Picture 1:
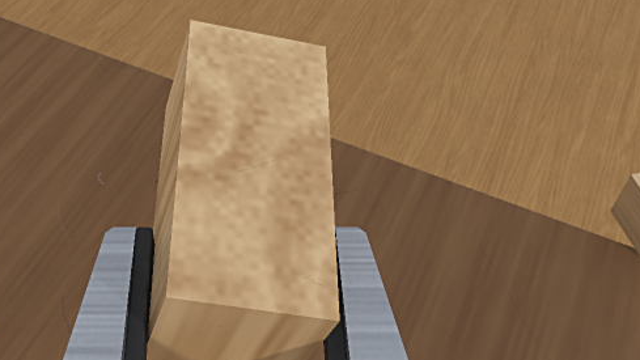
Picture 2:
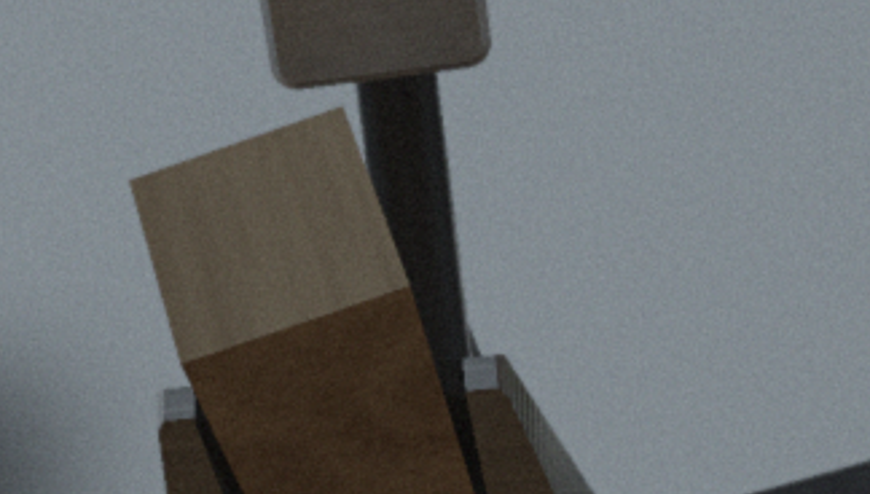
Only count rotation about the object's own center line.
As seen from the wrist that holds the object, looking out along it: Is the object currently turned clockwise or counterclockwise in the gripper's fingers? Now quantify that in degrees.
Clockwise, 14 degrees
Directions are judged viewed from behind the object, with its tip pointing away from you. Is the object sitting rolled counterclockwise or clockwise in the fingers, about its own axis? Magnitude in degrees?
Clockwise, 14 degrees
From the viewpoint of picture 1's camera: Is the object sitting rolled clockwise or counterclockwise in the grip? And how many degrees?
Clockwise, 14 degrees
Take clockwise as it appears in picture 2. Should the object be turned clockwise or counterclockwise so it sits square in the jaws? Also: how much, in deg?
Clockwise, 14 degrees
